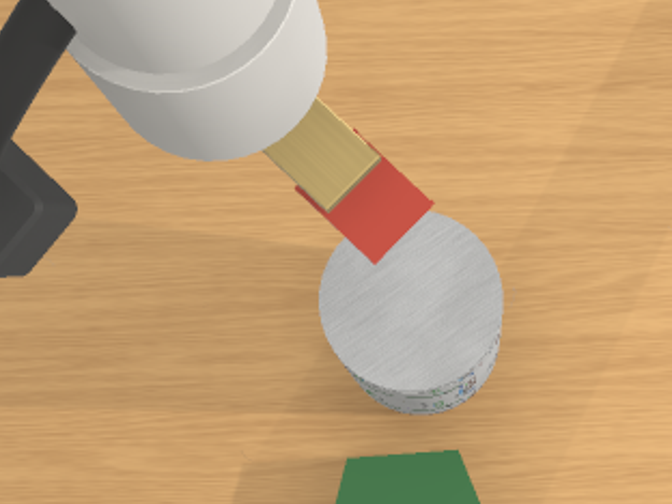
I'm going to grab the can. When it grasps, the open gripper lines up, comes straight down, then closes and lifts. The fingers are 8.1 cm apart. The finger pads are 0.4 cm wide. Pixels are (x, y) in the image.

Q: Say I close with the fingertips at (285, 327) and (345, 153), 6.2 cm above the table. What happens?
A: The fingers miss it, and close on air.
